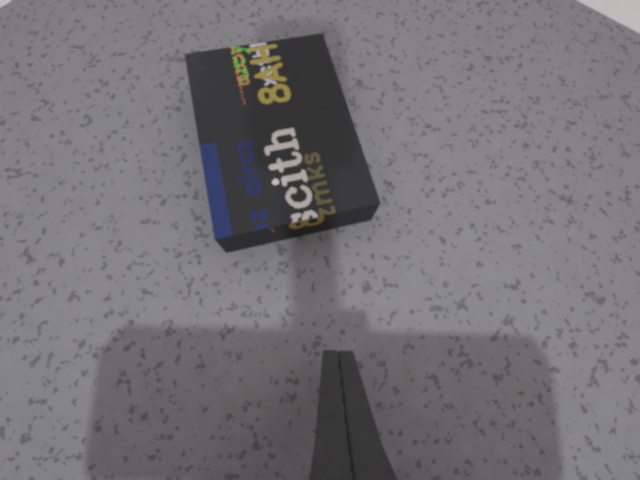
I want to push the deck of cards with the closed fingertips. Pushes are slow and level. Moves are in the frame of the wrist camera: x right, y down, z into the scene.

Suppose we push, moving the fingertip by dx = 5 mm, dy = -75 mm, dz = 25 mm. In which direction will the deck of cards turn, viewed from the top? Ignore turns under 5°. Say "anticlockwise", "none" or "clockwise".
anticlockwise
